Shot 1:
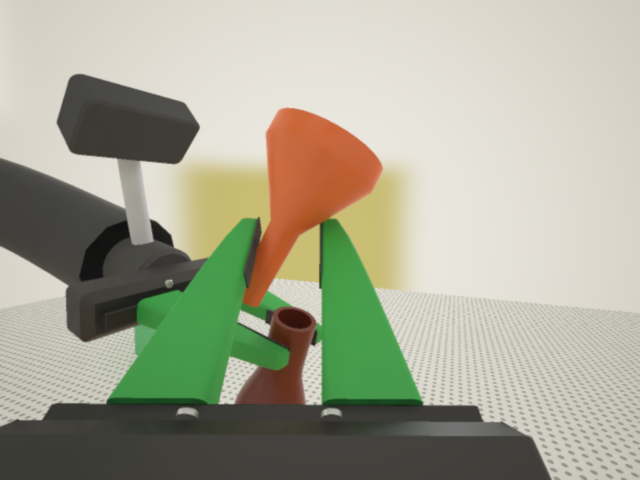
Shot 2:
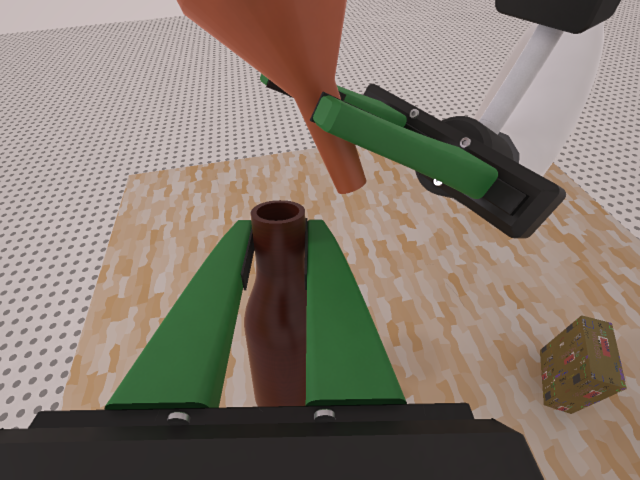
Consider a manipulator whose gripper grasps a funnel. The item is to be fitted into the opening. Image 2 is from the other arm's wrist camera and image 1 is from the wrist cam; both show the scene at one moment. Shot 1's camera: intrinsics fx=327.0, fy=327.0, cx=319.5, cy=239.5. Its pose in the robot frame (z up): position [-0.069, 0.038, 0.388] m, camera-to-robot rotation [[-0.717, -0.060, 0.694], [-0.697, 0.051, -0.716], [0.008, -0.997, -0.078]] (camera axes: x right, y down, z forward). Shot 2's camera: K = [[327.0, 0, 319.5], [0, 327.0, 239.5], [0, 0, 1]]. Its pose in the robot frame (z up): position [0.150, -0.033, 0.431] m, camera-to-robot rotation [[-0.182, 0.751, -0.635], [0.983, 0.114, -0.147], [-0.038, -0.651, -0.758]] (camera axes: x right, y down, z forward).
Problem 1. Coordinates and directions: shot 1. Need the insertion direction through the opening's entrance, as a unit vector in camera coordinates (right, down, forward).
[-0.25, 0.92, 0.29]

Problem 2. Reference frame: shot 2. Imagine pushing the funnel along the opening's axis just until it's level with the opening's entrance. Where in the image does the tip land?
(349, 220)

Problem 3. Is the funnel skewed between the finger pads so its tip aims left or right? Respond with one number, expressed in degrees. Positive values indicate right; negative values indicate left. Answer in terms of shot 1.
-28

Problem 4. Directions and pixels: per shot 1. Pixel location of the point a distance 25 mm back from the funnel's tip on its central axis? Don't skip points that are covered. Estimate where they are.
(272, 250)

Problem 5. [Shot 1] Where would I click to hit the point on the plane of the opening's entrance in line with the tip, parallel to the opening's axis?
(240, 328)

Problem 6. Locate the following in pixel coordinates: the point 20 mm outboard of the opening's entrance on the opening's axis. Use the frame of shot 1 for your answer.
(304, 284)

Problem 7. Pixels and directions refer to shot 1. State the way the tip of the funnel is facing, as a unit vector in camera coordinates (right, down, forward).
[-0.47, 0.88, -0.05]

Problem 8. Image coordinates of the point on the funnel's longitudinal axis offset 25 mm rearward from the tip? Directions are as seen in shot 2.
(327, 122)

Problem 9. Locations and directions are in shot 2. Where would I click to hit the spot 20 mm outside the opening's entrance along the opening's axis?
(275, 165)

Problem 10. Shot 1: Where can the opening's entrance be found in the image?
(294, 318)

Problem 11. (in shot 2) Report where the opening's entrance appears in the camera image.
(278, 211)

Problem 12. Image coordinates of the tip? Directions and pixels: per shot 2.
(351, 186)

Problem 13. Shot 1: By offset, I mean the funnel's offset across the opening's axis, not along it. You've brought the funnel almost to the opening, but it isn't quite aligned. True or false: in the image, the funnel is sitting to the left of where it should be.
True

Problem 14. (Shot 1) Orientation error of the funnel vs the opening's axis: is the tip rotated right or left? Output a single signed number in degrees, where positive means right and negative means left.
-14

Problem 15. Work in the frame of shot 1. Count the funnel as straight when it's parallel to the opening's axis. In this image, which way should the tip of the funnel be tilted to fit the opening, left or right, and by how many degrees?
Right, 14 degrees

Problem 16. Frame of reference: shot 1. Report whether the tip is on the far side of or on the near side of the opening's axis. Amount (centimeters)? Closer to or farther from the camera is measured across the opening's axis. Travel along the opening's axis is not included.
Near side, 1.91 cm

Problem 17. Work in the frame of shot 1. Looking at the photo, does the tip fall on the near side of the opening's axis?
Yes

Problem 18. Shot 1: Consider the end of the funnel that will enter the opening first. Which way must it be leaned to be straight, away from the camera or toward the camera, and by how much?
Away from the camera, 18°

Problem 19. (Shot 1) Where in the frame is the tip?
(246, 300)

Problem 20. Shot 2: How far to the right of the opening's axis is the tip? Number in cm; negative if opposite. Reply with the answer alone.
2.97

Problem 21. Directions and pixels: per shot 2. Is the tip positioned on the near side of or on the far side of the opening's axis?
Near side

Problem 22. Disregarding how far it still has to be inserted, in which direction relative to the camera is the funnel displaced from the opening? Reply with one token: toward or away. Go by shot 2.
toward
